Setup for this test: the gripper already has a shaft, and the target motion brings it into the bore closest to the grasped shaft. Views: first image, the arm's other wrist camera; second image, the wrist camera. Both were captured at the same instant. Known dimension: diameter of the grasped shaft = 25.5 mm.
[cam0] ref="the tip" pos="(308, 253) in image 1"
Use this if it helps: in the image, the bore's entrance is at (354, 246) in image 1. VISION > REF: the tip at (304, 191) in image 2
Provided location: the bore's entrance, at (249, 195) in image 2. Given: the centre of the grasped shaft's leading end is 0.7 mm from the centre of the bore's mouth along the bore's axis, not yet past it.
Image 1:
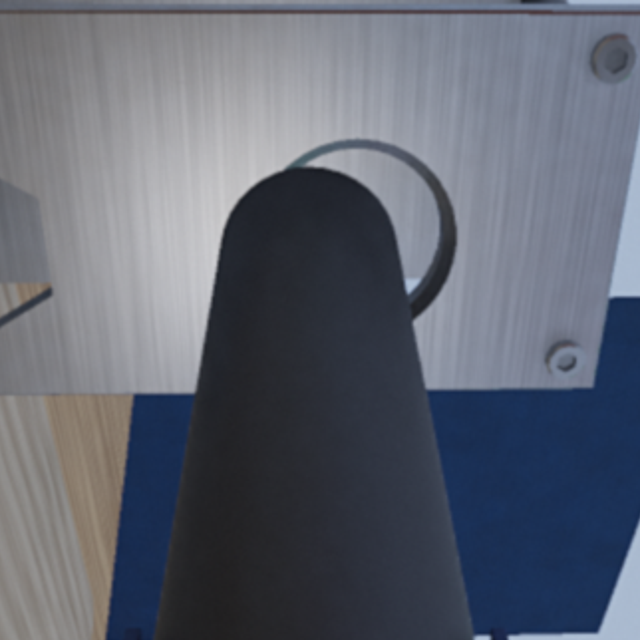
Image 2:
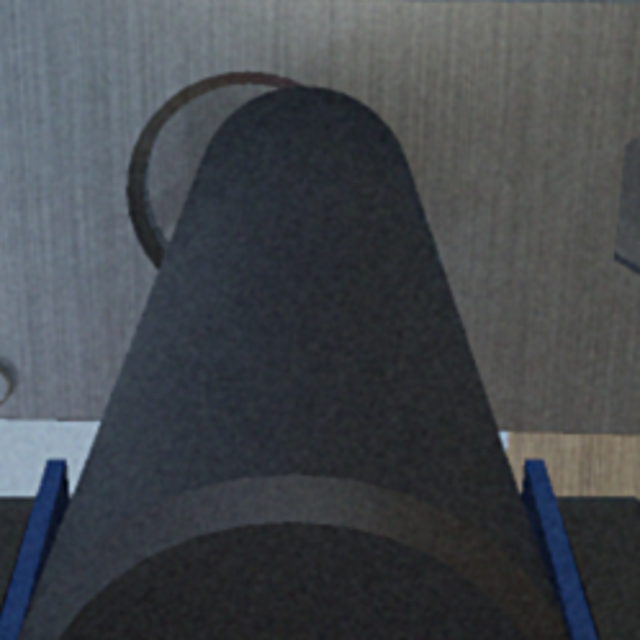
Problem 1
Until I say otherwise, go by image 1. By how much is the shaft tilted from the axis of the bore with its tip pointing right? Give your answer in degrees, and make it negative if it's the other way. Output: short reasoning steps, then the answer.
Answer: Tip at (308, 253)
50 mm back along its center line: (311, 434)
If it were straight, that would be at (327, 421)
The difference has a component of 18.2 px left
At about 9.48 px/mm, that's 18.2 / 9.48 = 1.9 mm
Its rear end leans asin(1.9 / 50) = 2° that way, so its tip points right
=> +2
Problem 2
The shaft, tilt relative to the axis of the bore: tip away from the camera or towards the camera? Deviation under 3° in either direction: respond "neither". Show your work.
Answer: If it were straight, the shaft would be seen about 20° from end-on
It's seen about 22° from end-on
Its rear end leans 22 - 20 = 2° away from the camera, so its tip points towards the camera
=> neither
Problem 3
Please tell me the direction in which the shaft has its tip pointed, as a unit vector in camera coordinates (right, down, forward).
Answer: [-0.01, -0.61, 0.79]
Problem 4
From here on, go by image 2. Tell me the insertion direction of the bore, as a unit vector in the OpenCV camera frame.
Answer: [0.04, -0.37, 0.93]
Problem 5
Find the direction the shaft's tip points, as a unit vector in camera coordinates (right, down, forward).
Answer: [0.01, -0.34, 0.94]
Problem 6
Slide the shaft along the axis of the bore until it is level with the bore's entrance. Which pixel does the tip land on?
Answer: (304, 190)
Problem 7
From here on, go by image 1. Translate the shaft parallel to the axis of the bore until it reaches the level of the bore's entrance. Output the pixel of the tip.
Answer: (308, 251)
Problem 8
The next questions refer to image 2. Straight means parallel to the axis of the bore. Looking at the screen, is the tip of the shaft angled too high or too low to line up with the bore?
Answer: Too low
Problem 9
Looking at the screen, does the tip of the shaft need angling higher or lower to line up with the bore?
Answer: Higher
